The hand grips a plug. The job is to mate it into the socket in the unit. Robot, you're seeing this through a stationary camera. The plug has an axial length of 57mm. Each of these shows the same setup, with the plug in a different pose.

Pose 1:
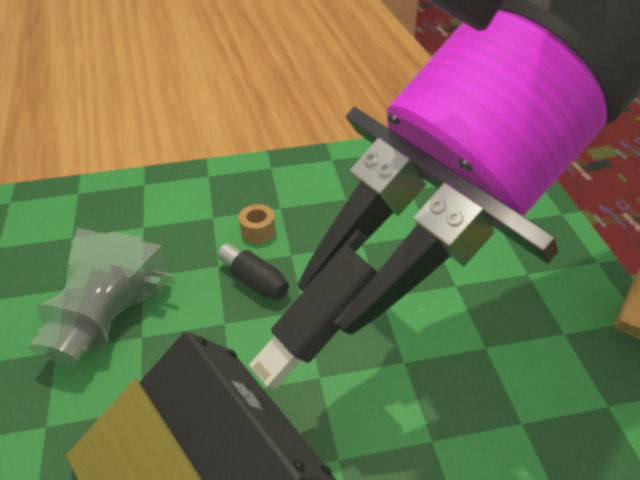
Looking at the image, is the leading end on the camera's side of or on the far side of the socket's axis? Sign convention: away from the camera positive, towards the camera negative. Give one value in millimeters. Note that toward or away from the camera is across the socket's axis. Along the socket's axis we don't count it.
0.0

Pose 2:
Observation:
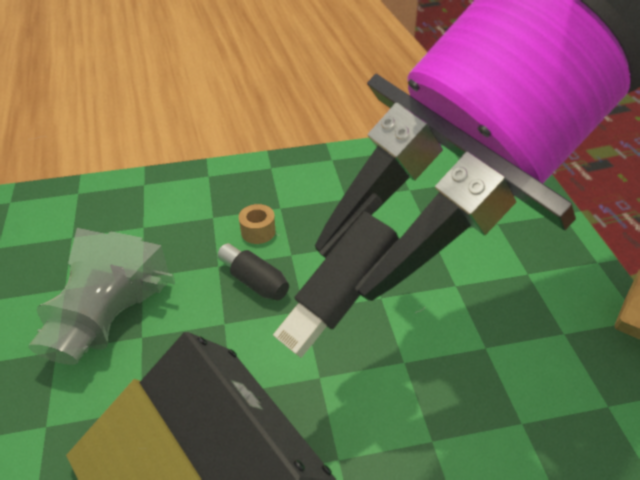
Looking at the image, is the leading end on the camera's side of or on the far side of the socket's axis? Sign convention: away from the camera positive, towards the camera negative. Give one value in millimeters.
-1.4
